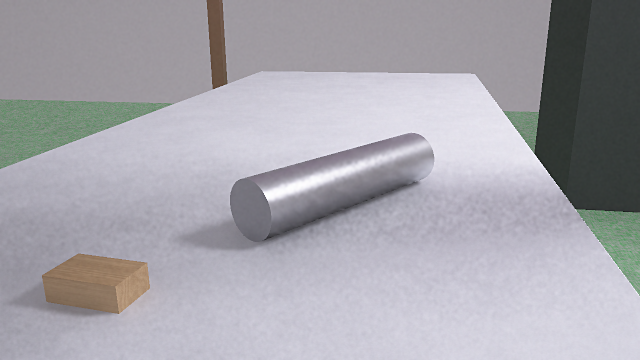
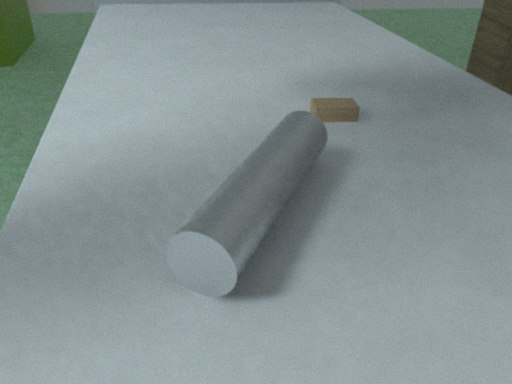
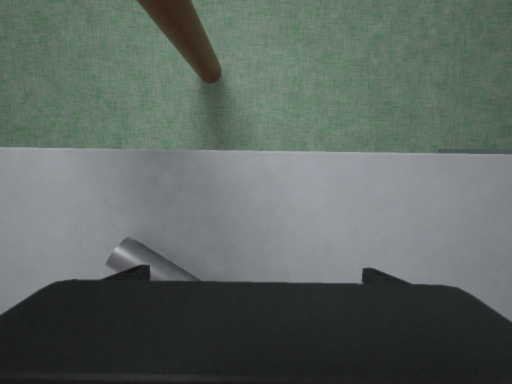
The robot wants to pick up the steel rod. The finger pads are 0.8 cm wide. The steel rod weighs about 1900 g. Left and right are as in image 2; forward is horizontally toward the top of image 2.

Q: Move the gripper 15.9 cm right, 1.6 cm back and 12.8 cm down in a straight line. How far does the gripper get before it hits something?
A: All the way
